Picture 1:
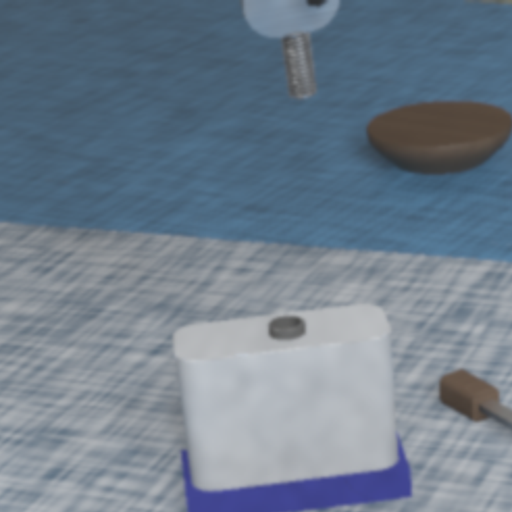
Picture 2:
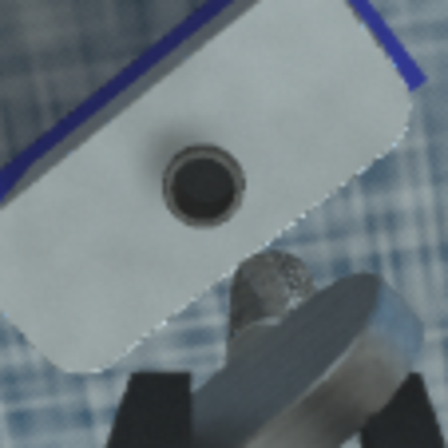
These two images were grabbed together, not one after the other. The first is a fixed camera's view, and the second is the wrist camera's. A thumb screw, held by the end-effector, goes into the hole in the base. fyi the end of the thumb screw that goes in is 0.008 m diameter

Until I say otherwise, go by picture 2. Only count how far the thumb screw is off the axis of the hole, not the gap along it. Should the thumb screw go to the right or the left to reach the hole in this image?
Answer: The left
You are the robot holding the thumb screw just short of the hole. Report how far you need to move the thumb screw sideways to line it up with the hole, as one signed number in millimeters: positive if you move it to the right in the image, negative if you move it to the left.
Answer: -9.7 mm
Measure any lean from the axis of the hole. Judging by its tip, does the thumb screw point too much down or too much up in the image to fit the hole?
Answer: up
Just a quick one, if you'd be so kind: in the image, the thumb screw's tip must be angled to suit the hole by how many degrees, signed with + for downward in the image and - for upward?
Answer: +5°
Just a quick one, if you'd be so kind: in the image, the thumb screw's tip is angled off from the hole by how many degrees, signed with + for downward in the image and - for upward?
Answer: -5°
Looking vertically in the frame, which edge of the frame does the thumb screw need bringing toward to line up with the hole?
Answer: The bottom edge
